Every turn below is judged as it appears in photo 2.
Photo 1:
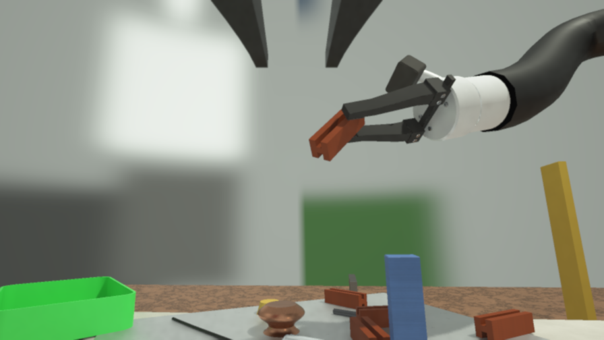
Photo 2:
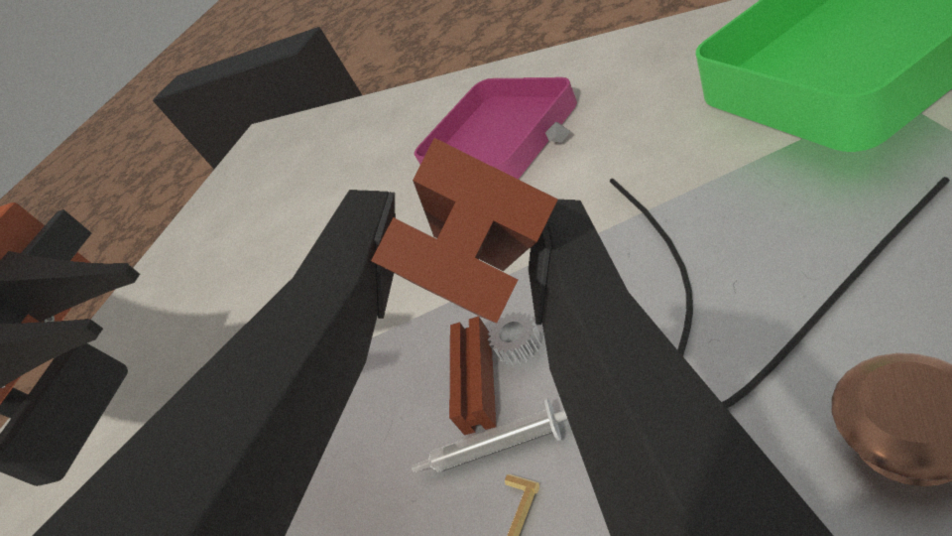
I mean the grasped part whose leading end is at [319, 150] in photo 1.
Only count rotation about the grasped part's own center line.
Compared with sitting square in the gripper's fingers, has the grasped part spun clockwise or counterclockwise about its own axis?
Clockwise

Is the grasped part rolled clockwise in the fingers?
Yes

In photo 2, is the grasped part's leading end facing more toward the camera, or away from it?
Away
